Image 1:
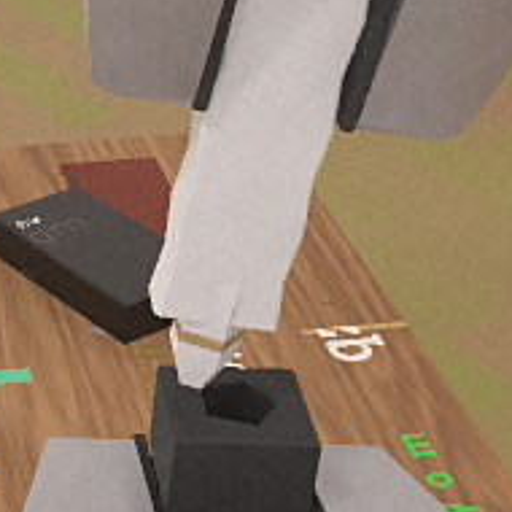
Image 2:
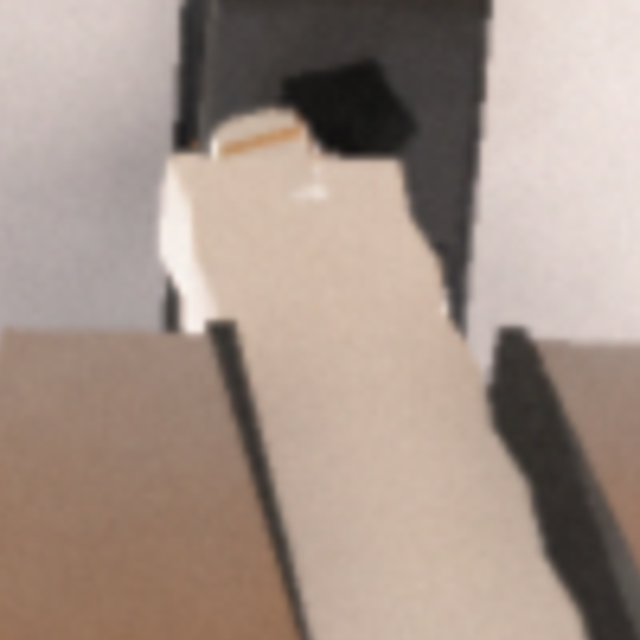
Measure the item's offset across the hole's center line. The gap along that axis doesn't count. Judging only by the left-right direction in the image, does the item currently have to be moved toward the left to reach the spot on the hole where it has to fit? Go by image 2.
No

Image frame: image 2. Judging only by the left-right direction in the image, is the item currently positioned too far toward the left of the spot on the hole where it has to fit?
Yes

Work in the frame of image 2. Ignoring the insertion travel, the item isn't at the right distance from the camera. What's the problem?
It's too close to the camera.

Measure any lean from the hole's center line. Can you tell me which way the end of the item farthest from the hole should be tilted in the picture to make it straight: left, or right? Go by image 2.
Left
